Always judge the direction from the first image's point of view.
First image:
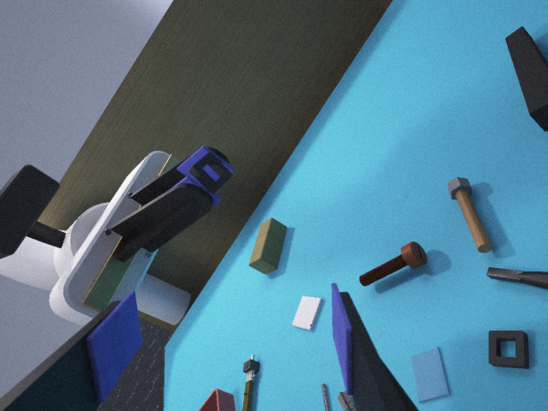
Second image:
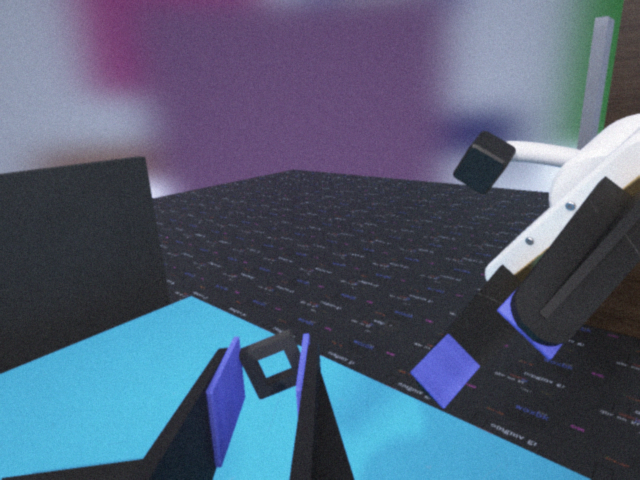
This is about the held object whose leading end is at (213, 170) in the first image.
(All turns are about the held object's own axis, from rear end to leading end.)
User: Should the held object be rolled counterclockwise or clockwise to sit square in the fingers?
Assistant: counterclockwise
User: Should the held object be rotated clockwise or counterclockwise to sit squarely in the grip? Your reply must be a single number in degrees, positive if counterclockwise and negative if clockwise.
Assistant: 17
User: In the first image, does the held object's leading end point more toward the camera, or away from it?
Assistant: toward
